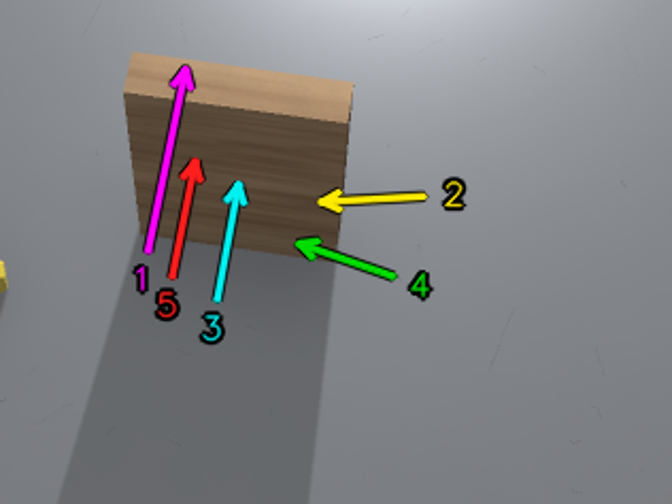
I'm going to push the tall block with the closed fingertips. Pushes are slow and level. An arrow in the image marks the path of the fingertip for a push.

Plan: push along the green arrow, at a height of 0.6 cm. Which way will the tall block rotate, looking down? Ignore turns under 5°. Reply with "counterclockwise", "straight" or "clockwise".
straight
